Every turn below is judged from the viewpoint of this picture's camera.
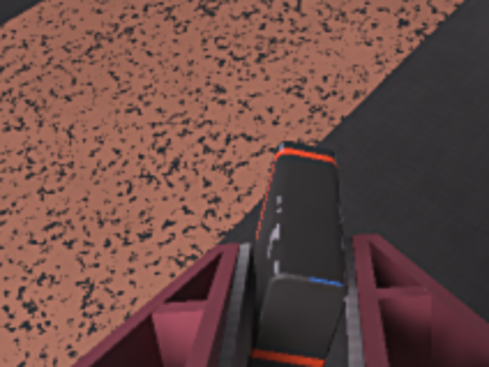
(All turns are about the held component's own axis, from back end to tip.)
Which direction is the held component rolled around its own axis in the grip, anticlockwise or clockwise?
clockwise

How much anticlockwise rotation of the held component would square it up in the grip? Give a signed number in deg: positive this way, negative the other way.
18
